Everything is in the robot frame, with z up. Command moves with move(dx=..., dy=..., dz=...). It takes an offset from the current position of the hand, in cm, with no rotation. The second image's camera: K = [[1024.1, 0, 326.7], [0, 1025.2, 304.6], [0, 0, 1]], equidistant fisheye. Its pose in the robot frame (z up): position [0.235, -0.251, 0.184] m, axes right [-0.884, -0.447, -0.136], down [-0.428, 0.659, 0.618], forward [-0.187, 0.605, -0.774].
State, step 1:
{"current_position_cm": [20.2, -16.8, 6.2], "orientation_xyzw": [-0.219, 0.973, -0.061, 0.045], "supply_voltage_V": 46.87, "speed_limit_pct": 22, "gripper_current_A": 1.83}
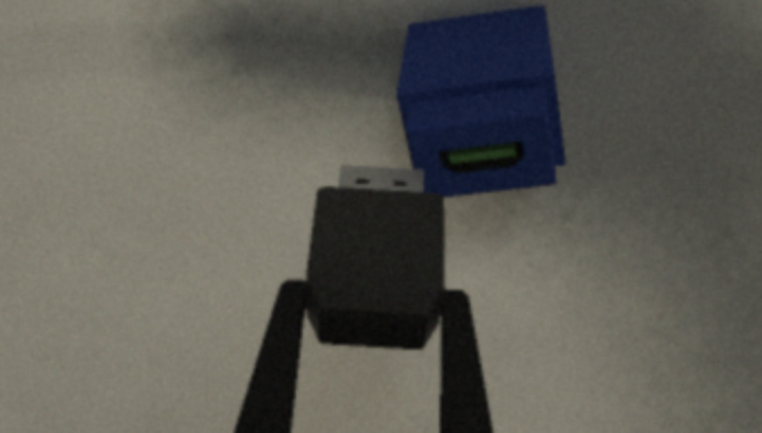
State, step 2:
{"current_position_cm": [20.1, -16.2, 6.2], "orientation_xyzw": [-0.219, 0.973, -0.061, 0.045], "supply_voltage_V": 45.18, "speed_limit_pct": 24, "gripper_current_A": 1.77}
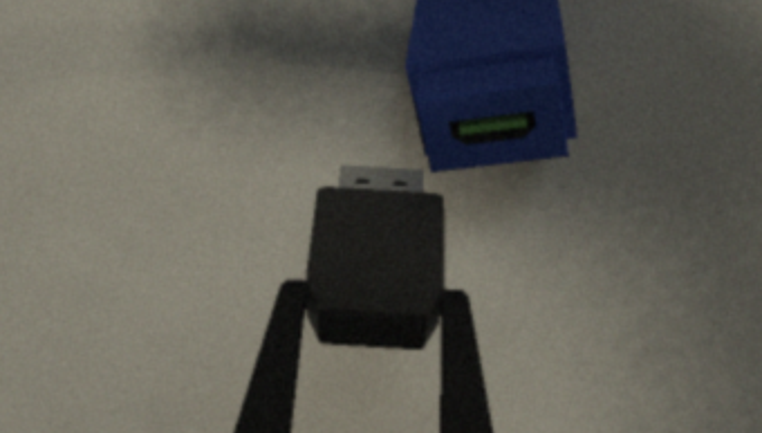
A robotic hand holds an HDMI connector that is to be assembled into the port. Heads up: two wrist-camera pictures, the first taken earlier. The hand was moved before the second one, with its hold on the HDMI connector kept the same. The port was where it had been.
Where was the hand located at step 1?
[20.2, -16.8, 6.2]
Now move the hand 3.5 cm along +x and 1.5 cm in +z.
move(dx=3.5, dy=0.0, dz=1.5)
